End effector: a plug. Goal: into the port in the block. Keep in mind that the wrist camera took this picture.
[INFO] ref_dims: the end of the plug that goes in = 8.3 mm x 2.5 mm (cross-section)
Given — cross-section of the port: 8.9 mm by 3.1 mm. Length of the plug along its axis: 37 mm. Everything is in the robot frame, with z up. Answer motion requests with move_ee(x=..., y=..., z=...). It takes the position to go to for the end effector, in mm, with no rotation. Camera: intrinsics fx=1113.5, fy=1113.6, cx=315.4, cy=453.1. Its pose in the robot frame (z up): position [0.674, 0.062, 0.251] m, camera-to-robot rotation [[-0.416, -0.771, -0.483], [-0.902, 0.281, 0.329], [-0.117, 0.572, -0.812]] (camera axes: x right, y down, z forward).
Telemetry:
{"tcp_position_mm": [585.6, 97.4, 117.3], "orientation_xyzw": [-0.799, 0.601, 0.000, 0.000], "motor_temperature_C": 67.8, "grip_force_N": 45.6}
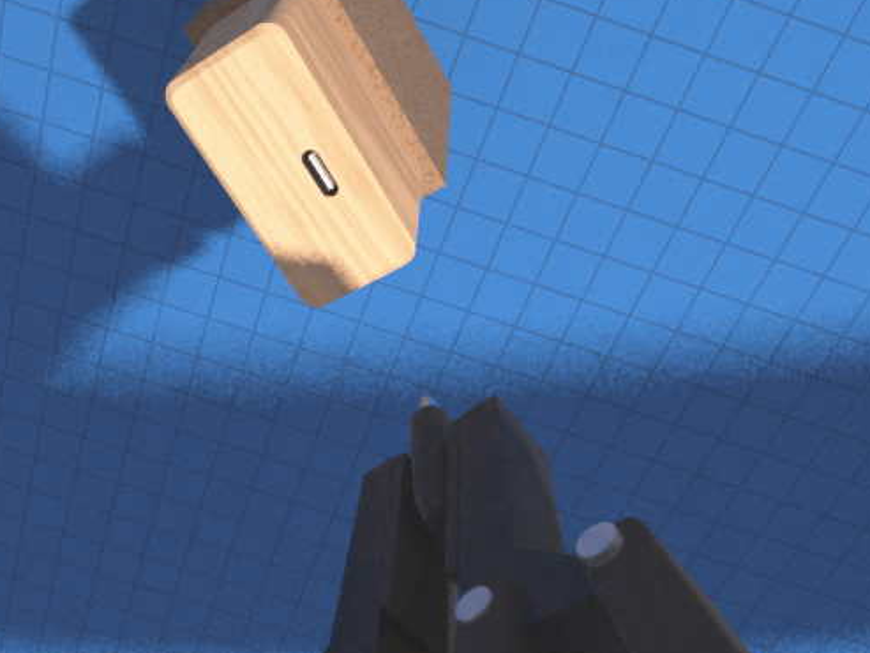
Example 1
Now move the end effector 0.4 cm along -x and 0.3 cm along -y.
move_ee(x=581.6, y=94.4, z=117.3)
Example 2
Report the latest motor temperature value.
67.8 C
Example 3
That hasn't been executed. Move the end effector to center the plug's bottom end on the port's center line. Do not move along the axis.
move_ee(x=621.9, y=104.8, z=117.3)
